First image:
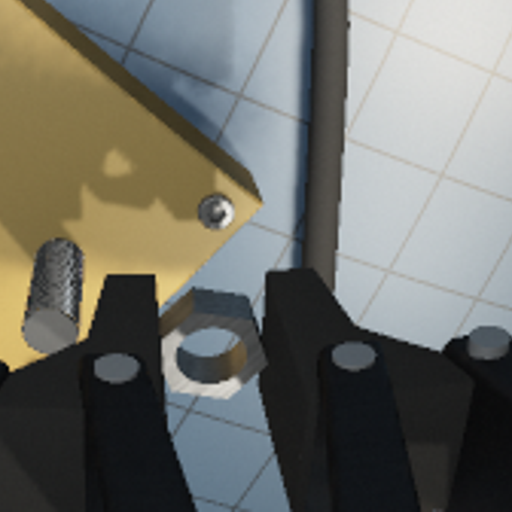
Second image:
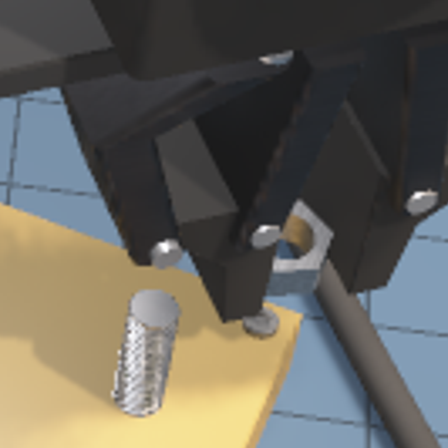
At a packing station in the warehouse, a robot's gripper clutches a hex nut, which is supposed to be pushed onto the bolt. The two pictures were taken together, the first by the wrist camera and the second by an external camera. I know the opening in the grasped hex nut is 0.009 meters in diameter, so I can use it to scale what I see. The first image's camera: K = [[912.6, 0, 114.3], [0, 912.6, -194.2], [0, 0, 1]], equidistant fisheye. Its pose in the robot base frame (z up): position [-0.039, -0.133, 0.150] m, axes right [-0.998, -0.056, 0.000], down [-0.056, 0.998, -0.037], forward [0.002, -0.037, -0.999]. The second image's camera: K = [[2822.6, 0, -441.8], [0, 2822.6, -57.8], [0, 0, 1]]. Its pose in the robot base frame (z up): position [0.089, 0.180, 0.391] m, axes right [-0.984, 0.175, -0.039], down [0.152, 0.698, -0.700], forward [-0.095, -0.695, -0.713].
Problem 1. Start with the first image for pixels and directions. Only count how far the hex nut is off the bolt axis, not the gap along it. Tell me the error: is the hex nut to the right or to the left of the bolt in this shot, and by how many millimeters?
To the right, 21.0 millimeters

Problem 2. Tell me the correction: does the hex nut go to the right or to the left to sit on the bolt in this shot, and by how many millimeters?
To the left, 21.0 millimeters

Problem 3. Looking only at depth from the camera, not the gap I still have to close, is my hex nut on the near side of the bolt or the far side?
It's on the near side.

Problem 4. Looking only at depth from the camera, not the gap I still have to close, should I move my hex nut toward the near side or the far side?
Toward the far side.
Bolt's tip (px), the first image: [50, 333]
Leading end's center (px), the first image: [208, 329]
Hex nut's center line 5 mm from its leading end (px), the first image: [210, 349]
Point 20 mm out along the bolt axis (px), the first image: [39, 416]
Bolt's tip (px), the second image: [154, 308]
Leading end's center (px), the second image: [280, 262]
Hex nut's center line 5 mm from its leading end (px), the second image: [283, 243]
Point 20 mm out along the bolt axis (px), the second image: [169, 226]
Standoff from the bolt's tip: 2.2 mm
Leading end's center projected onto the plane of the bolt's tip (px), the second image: [278, 271]
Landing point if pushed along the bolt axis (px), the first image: [207, 321]

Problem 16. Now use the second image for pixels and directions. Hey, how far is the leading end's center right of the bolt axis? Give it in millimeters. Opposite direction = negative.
17.0

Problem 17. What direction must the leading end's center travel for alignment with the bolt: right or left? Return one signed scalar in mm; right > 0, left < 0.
-17.0

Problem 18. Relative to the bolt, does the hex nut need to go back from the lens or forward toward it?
Forward toward the lens, 12.4 mm.

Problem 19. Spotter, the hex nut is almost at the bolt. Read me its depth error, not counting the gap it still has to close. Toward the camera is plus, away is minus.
-12.4 mm
